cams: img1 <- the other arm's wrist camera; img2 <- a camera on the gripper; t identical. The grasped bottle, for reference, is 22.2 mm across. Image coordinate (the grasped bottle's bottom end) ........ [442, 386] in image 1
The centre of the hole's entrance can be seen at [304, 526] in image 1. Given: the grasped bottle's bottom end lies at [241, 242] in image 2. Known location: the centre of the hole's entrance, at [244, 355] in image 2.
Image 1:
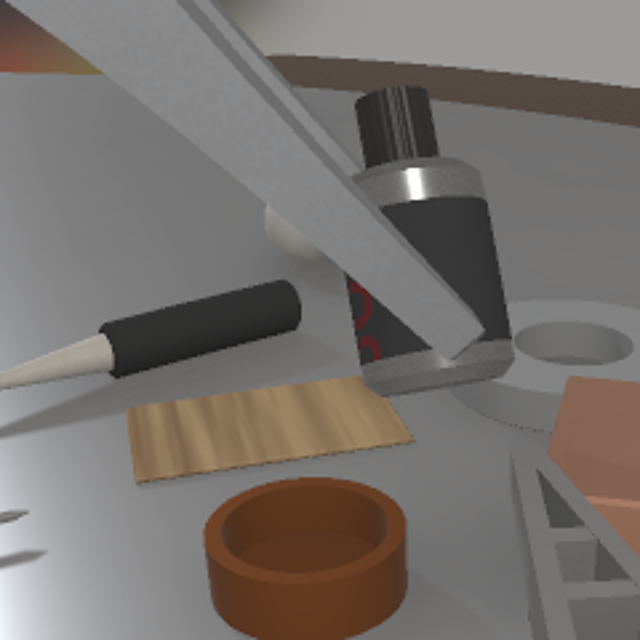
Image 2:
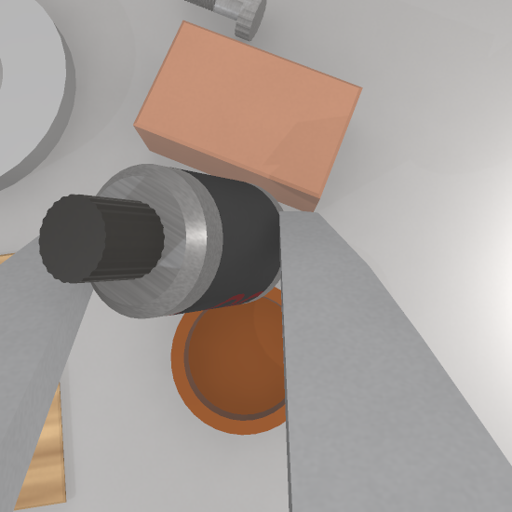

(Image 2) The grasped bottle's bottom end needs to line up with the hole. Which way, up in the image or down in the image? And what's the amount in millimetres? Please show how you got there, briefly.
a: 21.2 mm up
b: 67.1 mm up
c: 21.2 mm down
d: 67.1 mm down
Leading end at [241, 242], hole at [244, 355]
Gap along the axis ≈ 21.3 mm
Pushed straight in, it lands at [244, 253]
Its miss has a component of 101.6 px up in the image
Scale that way ≈ 4.8 px/mm
Offset = 101.6 / 4.8 = 21.2 mm
=> c

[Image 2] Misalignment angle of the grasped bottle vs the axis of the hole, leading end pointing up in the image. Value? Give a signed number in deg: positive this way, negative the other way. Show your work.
Leading end at [241, 242]
30 mm back along its center line: [140, 239]
If it were straight, that would be at [234, 216]
The difference has a component of 20.0 px down in the image
At about 7.03 px/mm, that's 20.0 / 7.03 = 2.8 mm
Its back end leans asin(2.8 / 30) = 5° that way, so its leading end points up in the image
=> 5
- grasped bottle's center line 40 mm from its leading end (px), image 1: [395, 122]
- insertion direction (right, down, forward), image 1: [0.01, 0.86, 0.50]
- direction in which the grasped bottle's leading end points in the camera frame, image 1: [0.17, 0.98, 0.07]
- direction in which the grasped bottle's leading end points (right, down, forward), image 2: [0.44, 0.13, 0.89]
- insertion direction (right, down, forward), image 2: [-0.02, 0.25, 0.97]
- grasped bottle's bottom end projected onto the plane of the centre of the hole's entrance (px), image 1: [442, 513]

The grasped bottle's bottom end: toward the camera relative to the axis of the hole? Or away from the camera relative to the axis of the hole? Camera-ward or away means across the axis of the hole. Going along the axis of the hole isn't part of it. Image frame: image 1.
away

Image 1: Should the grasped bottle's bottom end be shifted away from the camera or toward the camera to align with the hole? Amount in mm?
toward, 2.4 mm
